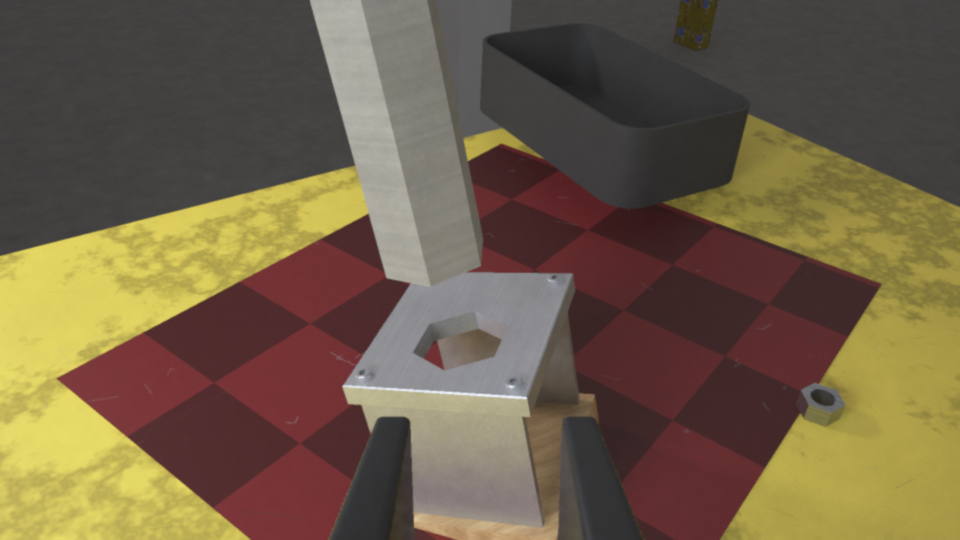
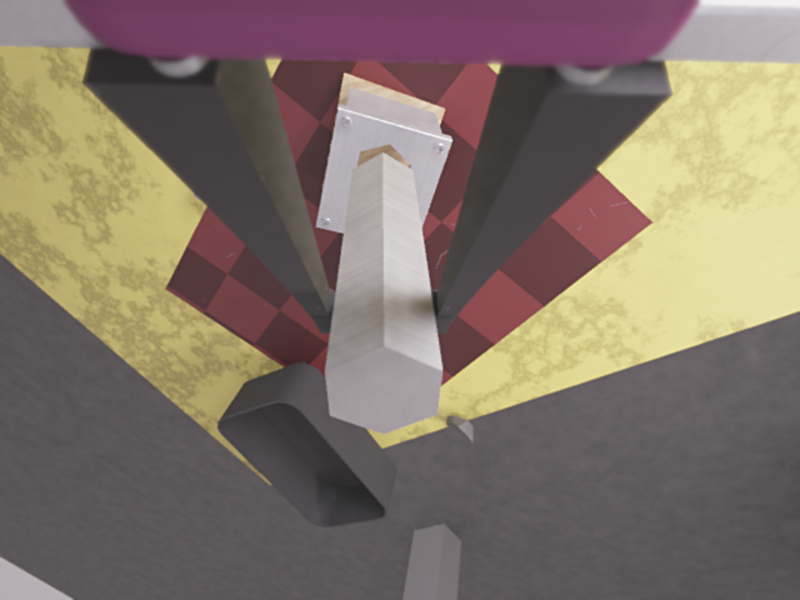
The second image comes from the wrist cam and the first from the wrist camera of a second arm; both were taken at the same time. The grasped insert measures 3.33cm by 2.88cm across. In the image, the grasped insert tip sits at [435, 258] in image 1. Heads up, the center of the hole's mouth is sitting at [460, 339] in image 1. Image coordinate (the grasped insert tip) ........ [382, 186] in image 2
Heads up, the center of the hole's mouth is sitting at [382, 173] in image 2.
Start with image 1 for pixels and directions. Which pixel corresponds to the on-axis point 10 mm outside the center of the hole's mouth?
[455, 315]
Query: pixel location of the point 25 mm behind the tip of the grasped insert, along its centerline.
[418, 184]
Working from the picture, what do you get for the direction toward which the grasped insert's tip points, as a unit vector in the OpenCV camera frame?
[0.17, 0.84, 0.51]
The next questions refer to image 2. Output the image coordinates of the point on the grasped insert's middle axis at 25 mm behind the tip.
[382, 209]
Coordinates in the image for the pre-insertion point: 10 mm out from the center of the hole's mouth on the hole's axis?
[381, 180]
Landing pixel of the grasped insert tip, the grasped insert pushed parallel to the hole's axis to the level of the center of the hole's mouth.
[382, 160]
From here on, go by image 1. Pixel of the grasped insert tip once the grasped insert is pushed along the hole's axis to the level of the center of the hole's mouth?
[457, 352]
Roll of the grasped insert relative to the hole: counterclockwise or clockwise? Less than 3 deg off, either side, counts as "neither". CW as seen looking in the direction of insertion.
counterclockwise
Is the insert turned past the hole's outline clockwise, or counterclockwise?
counterclockwise
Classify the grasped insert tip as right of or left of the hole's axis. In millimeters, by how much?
1.9 mm left
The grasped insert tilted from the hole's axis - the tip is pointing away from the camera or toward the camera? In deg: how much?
0 deg
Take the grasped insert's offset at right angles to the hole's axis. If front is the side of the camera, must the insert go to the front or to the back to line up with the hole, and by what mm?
To the back, 7.1 mm.
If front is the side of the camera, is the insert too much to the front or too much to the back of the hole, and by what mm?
Too much to the front, 7.1 mm.
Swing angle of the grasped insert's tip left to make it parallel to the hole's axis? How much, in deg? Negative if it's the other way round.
0
